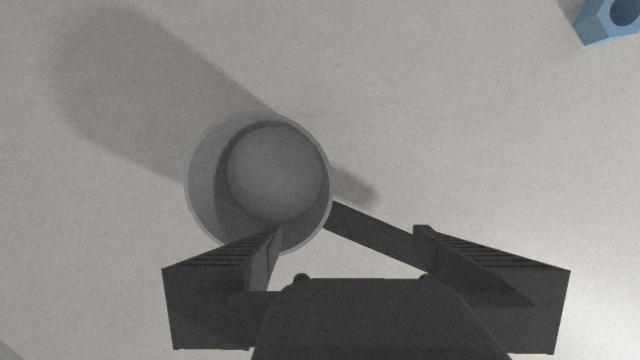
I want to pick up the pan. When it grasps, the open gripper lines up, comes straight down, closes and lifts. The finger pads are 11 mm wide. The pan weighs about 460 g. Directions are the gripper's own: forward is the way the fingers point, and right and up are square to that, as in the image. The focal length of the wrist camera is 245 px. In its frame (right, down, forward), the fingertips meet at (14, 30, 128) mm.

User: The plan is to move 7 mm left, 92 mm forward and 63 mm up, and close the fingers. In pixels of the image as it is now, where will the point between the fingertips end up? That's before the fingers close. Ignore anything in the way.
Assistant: (330, 121)

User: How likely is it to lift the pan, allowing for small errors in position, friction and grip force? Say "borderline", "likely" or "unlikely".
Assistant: unlikely
